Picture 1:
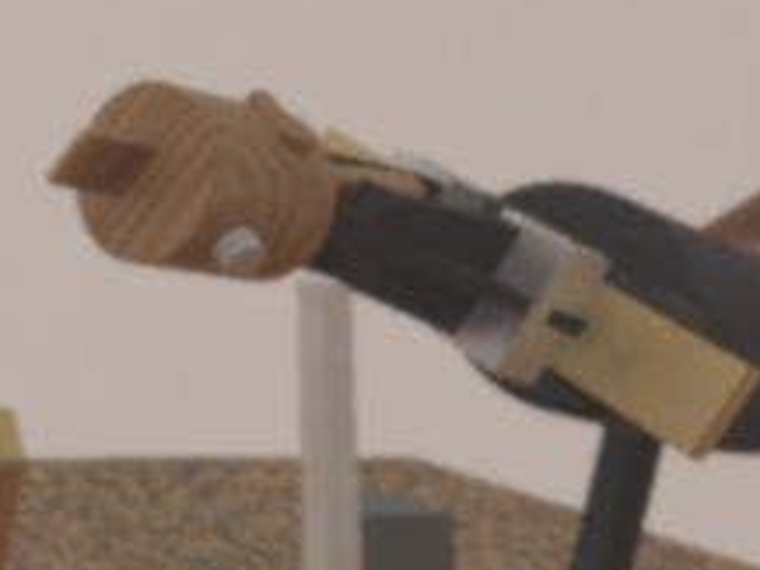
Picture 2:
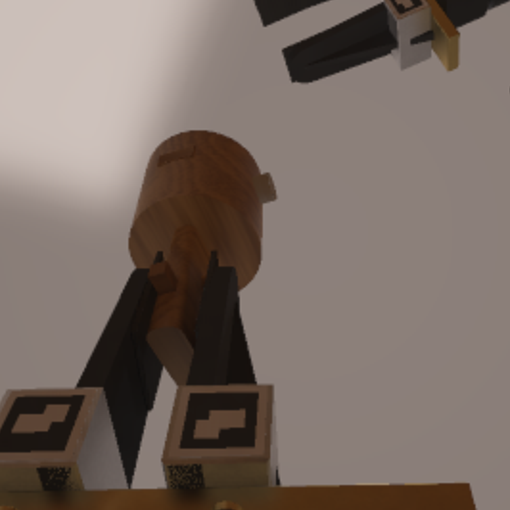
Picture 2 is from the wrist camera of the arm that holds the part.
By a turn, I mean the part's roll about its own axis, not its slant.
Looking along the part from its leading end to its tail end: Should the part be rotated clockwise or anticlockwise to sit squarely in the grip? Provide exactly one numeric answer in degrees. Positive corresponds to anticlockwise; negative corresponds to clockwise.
16
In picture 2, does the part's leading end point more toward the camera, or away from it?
Away
